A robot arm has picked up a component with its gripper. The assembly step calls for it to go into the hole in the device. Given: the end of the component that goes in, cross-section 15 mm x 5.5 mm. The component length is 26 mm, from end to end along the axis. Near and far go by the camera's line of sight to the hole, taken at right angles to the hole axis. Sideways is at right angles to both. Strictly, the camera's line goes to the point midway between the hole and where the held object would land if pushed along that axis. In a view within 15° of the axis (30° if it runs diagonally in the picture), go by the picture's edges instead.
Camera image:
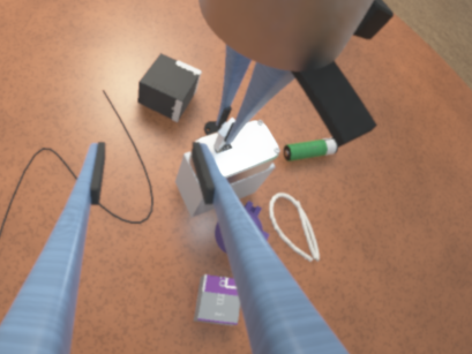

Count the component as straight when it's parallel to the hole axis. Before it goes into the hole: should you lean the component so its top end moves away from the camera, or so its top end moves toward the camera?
away
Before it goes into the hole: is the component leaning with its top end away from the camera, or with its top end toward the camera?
toward
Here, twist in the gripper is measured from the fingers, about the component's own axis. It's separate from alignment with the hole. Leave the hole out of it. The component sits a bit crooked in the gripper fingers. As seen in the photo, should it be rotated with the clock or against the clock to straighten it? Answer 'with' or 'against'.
with
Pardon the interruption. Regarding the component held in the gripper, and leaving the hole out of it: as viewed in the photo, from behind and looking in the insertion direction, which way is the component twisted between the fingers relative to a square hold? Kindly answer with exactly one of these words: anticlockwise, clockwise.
anticlockwise
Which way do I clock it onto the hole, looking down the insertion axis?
Clockwise
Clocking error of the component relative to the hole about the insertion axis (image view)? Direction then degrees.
CCW 23 deg
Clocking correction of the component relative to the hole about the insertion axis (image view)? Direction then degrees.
CW 23 deg
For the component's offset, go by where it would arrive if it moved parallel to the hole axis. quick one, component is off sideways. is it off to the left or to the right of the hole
to the left
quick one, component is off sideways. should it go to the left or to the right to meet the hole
to the right
